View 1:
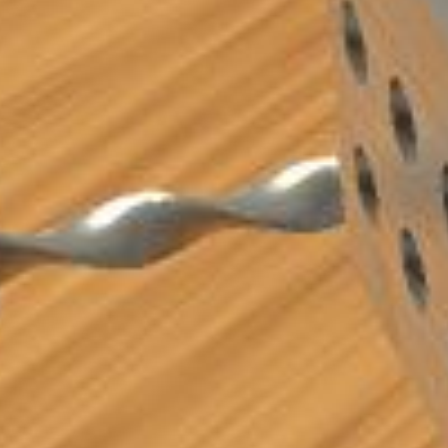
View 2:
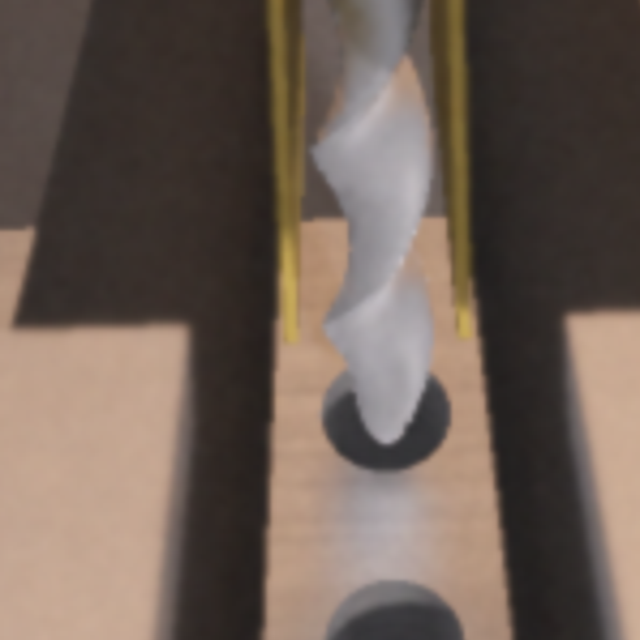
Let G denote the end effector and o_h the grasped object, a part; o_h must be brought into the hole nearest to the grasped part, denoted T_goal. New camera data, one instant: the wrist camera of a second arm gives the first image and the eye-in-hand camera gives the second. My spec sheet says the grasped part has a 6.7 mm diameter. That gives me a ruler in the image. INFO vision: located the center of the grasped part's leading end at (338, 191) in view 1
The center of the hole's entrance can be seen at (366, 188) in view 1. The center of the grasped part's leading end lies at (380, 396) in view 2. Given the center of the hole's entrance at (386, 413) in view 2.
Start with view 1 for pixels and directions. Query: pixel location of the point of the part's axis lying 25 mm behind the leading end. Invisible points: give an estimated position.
(67, 244)

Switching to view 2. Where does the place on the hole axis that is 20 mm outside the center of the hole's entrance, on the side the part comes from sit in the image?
(379, 218)

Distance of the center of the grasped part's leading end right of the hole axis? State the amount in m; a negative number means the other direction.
-0.0003

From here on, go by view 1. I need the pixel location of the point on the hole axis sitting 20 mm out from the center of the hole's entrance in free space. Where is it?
(153, 232)

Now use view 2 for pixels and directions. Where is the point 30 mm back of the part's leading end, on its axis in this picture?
(369, 85)

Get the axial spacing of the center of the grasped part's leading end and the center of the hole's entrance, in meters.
0.0027 m

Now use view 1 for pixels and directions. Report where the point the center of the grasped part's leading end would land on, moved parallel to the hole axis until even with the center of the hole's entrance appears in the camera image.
(367, 185)

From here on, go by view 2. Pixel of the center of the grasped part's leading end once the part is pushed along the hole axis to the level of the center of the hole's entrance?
(381, 420)
